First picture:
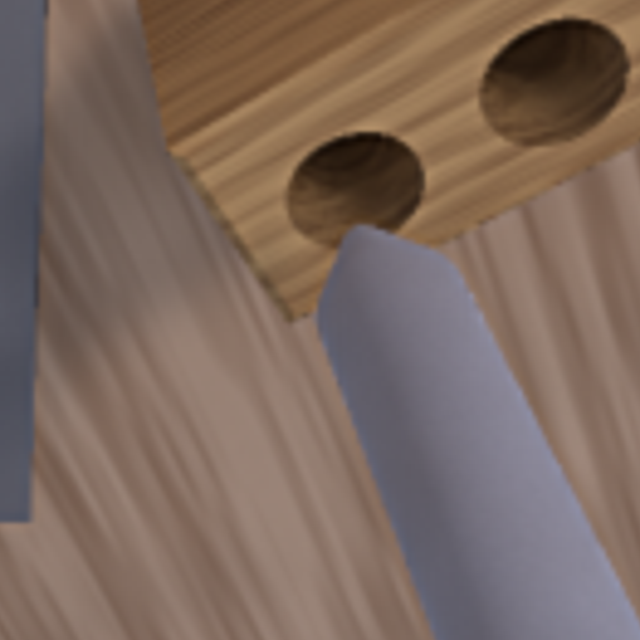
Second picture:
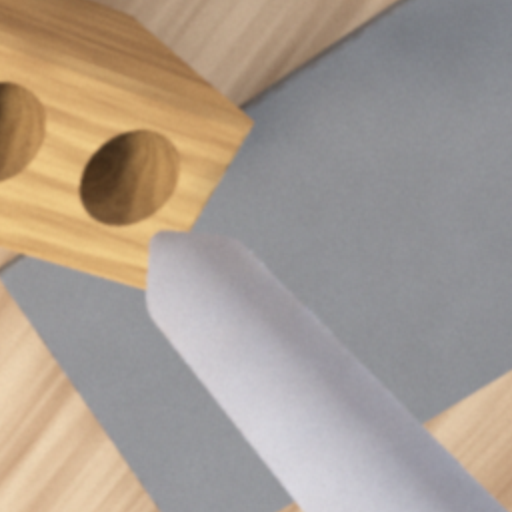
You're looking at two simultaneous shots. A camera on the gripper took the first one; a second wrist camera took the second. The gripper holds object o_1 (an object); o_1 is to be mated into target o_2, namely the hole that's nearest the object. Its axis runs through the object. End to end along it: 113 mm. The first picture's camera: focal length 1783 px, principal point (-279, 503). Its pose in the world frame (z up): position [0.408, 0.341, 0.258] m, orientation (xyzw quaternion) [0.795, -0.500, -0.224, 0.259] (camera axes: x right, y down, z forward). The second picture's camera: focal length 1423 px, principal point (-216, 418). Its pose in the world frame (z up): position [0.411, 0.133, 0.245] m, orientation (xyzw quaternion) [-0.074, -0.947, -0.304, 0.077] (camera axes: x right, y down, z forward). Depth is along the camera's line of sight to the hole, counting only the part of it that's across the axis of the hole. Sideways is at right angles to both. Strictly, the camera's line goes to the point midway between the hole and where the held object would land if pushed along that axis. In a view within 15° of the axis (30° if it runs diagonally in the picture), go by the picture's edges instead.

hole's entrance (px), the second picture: (129, 179)
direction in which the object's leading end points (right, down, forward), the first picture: [0.05, -0.63, 0.77]
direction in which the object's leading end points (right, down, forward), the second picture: [-0.16, -0.54, 0.83]
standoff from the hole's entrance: 15.3 mm
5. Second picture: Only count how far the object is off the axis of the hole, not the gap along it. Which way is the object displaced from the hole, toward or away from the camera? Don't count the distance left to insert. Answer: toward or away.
away
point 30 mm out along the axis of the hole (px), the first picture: (401, 324)
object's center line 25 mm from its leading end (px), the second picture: (231, 320)
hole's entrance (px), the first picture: (354, 191)
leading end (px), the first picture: (360, 239)
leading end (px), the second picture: (162, 242)
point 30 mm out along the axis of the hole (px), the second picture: (211, 269)
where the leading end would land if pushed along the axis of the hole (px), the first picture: (338, 176)
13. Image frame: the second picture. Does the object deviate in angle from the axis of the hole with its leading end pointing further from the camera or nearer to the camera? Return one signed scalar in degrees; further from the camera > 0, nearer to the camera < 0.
3
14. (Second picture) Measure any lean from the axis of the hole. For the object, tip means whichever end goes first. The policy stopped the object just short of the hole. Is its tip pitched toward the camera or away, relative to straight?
Its tip is pitched away from the camera.
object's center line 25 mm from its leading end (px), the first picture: (413, 359)
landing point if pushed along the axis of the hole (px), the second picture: (123, 197)
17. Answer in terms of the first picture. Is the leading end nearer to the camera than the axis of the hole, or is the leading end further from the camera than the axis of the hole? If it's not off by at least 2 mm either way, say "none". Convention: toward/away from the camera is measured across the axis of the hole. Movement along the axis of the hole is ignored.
nearer
